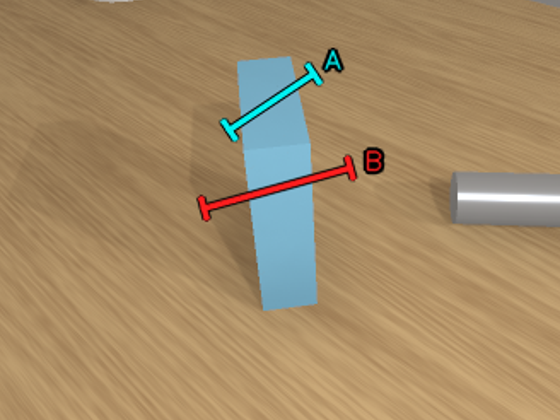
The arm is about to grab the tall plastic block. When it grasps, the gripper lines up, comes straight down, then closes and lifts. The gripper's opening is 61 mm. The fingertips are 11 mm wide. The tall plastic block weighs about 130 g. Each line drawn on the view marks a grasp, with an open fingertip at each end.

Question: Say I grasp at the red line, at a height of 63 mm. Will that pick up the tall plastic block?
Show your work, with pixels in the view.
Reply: Open fingertips: [203, 208] and [350, 168]
Way in: clear.
The fingers overlap it by 25 mm from their tips.
Width at the pads: 26 mm
Once gripped, the pads press on it about 5° from head-on.
Weight: about 130 g
Center of mass: [277, 182], 27 mm horizontally from the middle of where it's gripped
The pads can hold that.
Answer: Yes.
